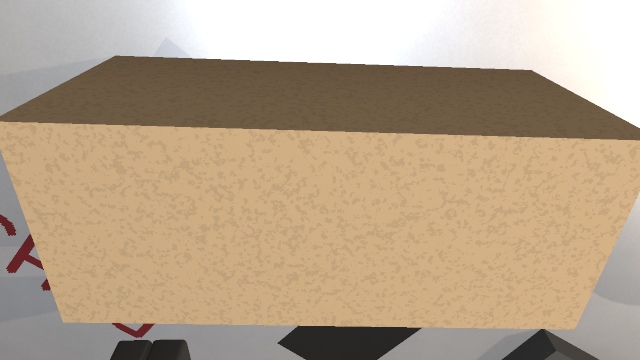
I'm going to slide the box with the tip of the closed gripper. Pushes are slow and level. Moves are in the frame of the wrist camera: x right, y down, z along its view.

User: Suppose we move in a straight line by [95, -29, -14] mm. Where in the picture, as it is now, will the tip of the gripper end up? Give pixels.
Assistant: [499, 272]

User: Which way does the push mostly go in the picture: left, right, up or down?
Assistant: right

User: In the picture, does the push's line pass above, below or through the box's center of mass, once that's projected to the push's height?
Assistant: Below it

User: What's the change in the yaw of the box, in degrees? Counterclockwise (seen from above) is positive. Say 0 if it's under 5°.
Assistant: 12

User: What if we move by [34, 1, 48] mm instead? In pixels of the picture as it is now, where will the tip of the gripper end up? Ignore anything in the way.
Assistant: [286, 311]

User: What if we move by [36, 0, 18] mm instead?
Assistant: [283, 336]
